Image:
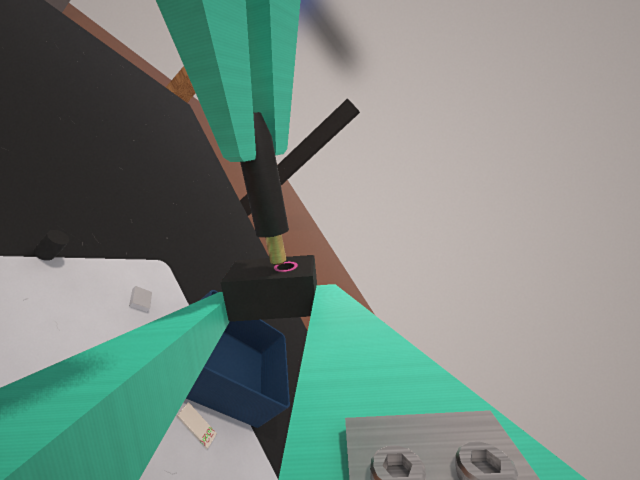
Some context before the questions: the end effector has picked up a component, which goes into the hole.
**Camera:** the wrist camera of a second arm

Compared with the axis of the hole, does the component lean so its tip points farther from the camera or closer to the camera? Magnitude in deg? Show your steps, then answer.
If it were straight, the component would be seen about 68° from end-on
It's seen about 69° from end-on
Its tail end leans 69 - 68 = 1° farther from the camera, so its tip points closer to the camera
=> 1° closer
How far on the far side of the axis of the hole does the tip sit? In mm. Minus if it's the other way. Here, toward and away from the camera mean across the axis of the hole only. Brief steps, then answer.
Tip at (278, 262), hole at (285, 266)
Gap along the axis ≈ 2.8 mm
Pushed straight in, it lands at (279, 270)
Its miss has a component of 2.8 px closer to the camera
Scale that way ≈ 1.15 px/mm
Offset = 2.8 / 1.15 = 2.4 mm
=> -2.4
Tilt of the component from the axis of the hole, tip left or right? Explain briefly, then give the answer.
Tip at (278, 262)
30 mm back along its center line: (261, 174)
If it were straight, that would be at (266, 173)
The difference has a component of 5.7 px left
At about 3.26 px/mm, that's 5.7 / 3.26 = 1.7 mm
Its tail end leans asin(1.7 / 30) = 3° that way, so its tip points right
=> Right
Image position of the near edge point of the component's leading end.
(279, 264)
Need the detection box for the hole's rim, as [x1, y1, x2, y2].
[276, 263, 294, 270]
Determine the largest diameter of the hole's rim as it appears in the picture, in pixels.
18
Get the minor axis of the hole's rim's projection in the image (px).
7
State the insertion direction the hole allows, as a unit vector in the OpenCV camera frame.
[0.08, 0.94, 0.33]
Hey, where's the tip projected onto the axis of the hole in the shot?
(284, 259)
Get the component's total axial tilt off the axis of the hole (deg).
4
